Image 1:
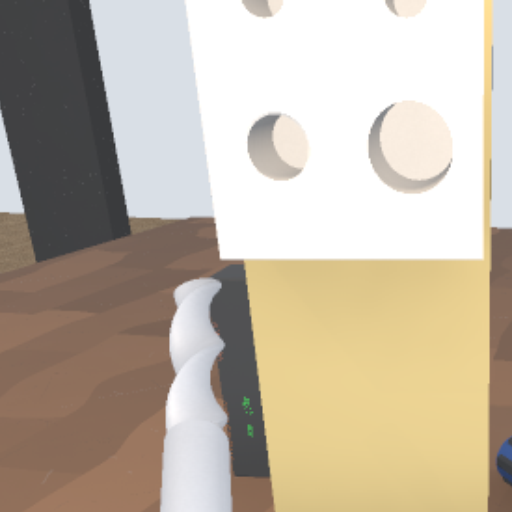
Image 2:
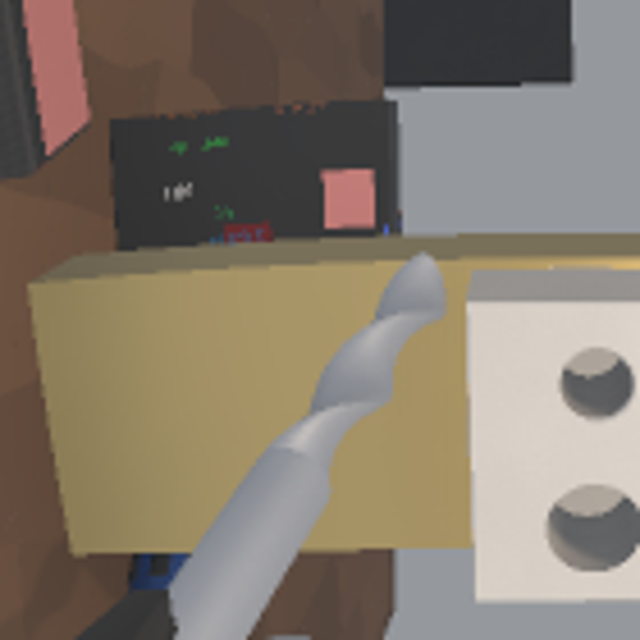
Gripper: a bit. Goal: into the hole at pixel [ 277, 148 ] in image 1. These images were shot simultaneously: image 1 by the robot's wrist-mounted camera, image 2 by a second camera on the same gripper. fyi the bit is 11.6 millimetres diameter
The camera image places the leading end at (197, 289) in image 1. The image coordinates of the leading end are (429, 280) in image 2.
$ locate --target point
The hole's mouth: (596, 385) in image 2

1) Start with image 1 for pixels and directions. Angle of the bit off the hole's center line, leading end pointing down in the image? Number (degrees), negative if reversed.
-14
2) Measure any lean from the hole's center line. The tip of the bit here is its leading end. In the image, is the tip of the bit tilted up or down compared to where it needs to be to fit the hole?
up
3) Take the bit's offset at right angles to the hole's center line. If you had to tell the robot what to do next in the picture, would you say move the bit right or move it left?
I'd say move it right.
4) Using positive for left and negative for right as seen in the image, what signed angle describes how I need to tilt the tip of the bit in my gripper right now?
-13°
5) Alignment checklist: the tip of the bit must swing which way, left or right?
right
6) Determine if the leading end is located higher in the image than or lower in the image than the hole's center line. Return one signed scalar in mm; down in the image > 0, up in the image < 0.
31
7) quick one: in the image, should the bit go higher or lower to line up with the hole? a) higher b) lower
a
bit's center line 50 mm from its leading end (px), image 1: (197, 404)
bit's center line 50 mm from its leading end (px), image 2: (327, 428)
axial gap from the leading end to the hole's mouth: 4 mm
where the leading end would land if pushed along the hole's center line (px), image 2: (431, 276)
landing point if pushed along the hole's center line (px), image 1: (202, 286)
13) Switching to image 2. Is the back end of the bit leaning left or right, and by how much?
Left, 14°
